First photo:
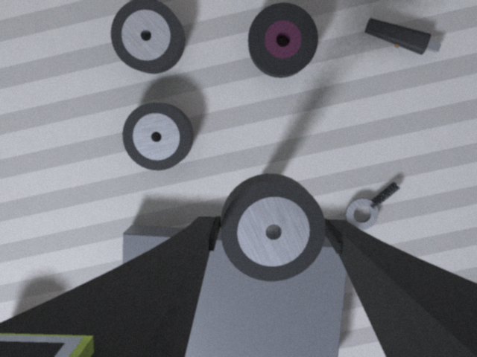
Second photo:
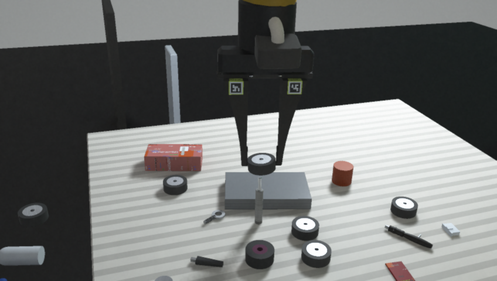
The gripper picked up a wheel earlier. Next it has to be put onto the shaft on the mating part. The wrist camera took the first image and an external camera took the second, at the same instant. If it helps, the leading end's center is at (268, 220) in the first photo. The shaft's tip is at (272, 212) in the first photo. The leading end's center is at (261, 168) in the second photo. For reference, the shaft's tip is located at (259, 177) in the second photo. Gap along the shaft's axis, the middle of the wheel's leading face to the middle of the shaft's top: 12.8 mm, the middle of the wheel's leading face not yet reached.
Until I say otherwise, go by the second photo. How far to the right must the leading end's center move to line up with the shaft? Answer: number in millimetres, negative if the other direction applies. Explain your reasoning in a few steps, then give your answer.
Leading end at (261, 168), shaft at (259, 177)
Gap along the axis ≈ 12.8 mm
Pushed straight on, it lands at (261, 177)
Its miss has a component of 1.6 px to the right
Scale that way ≈ 0.75 px/mm
Offset = 1.6 / 0.75 = 2.1 mm
Answer: -2.1
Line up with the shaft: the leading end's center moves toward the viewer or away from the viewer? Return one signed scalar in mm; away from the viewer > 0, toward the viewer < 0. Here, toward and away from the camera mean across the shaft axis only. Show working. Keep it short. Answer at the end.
The second photo: leading end at (261, 168), shaft at (259, 177)
The first photo: leading end at (268, 220), shaft at (272, 212)
Let g be the gap along the axis, d the offset away from the second photo's camera, and s the offset to the right in the second photo
s ≈ 2.2 mm
In the second photo it looks 11.1 mm out along the axis: 0.86 g + 0.52 d = 11.1
In the first photo it looks 2.6 mm out along the axis: 0.24 g + 0.92 d - 0.32 s = 2.6
Solving: g = 12.7 mm, d = 0.3 mm
Answer: -0.3
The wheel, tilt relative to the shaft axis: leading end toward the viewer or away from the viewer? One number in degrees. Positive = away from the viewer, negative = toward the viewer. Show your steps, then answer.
If it were straight, the wheel would be seen about 60° from end-on
It's seen about 61° from end-on
Its rear end leans 61 - 60 = 1° away from the viewer, so its leading end points toward the viewer
Answer: -1
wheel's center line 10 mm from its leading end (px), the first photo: (272, 228)
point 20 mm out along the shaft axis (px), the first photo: (275, 225)
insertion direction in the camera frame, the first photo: [0.01, -0.17, 0.99]
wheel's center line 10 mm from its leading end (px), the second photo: (261, 162)
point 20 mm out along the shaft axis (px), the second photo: (260, 164)
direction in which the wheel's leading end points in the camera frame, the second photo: [0.05, 0.90, 0.43]
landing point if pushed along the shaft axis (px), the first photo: (267, 212)
